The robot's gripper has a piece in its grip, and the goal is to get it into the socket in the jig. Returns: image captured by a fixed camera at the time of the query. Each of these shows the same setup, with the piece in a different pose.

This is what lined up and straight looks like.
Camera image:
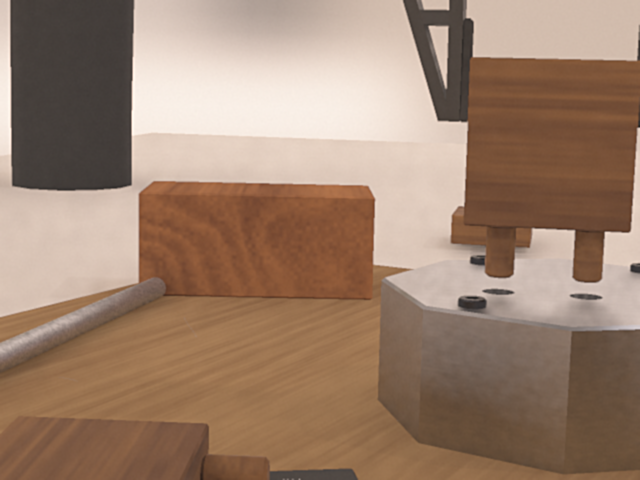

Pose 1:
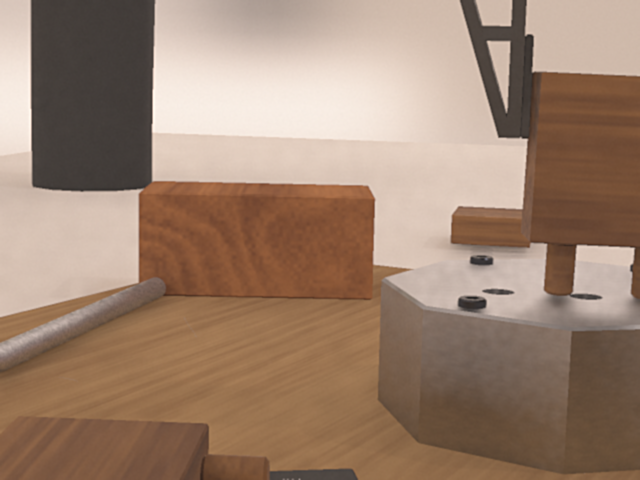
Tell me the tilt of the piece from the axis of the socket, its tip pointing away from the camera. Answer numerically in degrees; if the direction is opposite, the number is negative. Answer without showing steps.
0.0
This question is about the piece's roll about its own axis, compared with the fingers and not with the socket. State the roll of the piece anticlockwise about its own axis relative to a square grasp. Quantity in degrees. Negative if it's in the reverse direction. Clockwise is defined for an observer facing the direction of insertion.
8.6
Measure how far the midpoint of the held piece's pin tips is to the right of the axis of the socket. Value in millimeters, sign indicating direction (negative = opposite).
11.7
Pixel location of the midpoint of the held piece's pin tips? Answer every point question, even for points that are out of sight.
(601, 295)
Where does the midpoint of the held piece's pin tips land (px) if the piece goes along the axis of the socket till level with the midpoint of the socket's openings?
(601, 297)

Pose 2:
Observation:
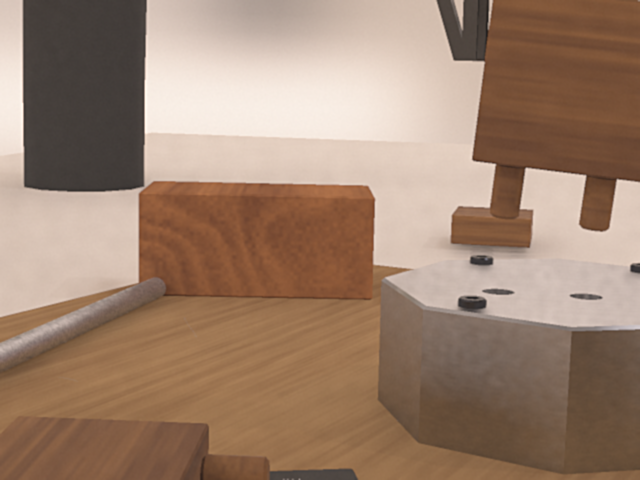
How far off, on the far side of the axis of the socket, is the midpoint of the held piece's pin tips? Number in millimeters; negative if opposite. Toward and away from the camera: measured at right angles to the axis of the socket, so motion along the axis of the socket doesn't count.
-5.4
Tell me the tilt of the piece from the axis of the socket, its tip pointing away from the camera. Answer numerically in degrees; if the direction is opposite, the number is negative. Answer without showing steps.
1.7
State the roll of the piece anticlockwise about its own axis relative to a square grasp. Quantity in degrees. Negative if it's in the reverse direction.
-0.1
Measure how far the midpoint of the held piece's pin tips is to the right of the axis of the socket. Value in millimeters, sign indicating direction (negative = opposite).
0.5
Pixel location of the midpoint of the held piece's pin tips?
(548, 223)
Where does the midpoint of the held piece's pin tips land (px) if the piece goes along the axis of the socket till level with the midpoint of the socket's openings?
(544, 299)

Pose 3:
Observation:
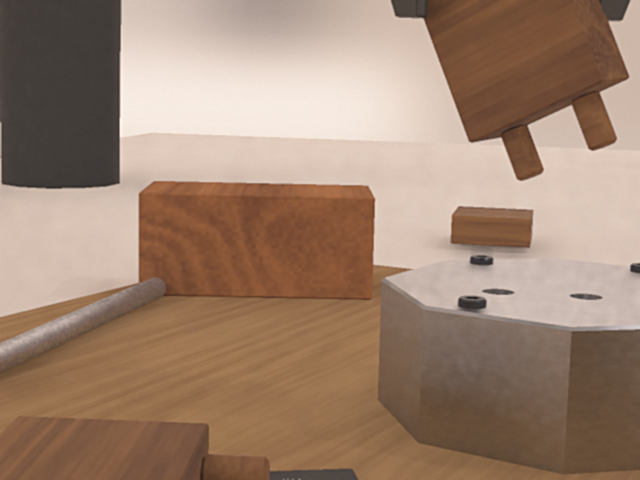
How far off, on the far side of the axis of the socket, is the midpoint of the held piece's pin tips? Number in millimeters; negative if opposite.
1.8
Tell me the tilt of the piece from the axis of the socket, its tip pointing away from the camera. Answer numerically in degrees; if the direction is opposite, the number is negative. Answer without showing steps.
-9.4
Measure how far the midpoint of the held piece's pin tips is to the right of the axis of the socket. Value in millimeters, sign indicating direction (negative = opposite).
3.5
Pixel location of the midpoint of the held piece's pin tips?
(566, 162)
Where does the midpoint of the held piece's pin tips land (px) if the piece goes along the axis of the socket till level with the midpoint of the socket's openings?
(559, 293)

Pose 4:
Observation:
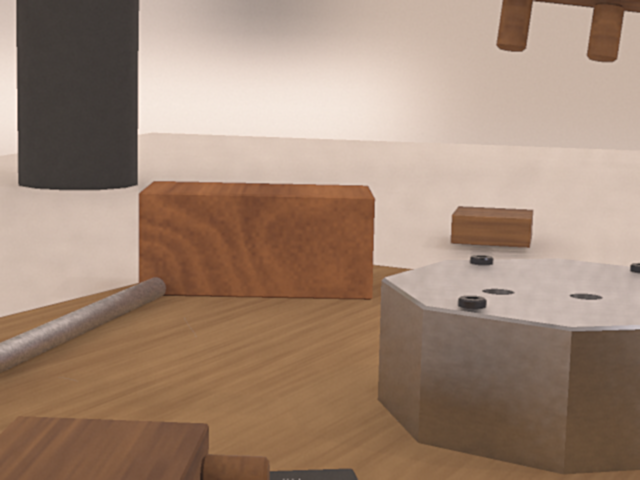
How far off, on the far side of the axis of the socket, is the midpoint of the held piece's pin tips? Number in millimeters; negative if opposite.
-2.4
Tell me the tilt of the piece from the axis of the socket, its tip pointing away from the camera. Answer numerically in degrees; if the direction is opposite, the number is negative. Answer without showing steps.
-7.4
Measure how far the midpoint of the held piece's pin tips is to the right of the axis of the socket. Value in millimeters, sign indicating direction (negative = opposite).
0.2
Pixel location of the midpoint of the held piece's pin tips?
(555, 55)
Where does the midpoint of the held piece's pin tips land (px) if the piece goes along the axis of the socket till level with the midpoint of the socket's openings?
(543, 296)
